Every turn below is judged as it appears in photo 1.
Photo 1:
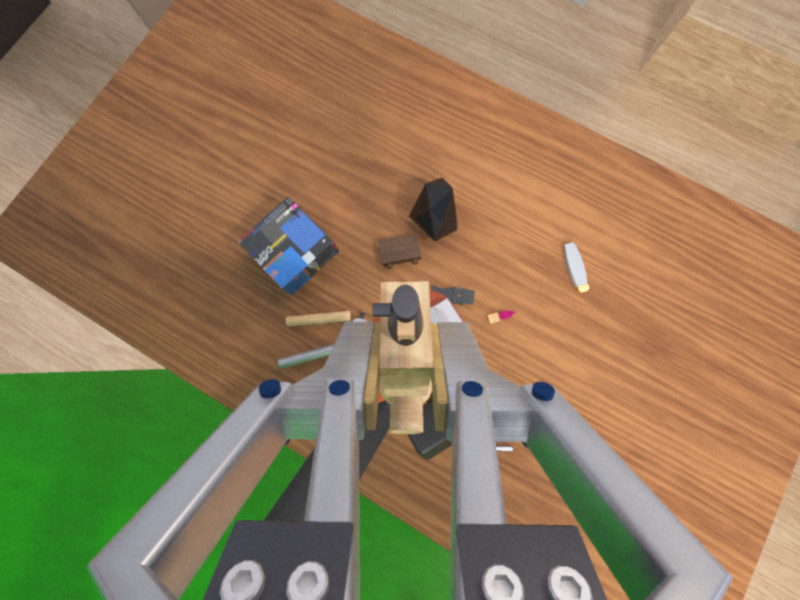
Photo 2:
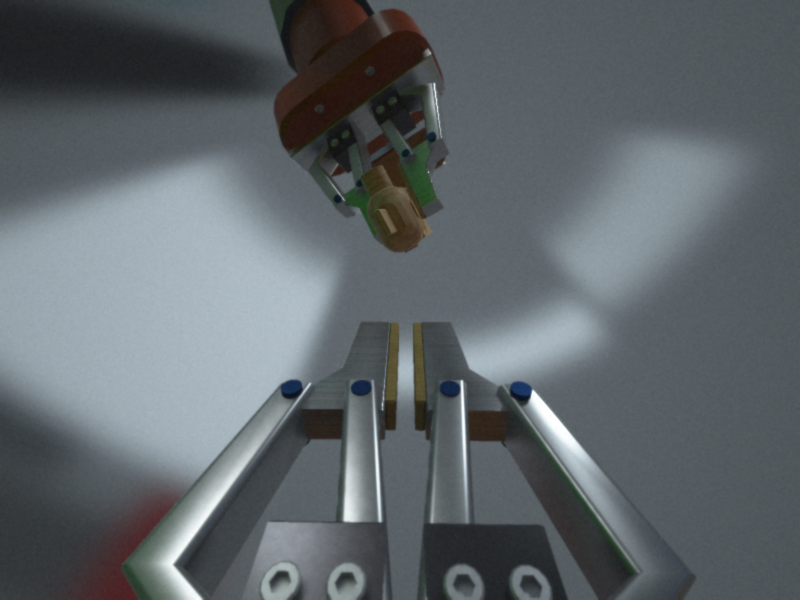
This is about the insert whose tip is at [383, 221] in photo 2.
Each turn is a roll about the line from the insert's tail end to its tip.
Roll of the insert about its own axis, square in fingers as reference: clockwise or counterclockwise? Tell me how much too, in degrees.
Counterclockwise, 1°
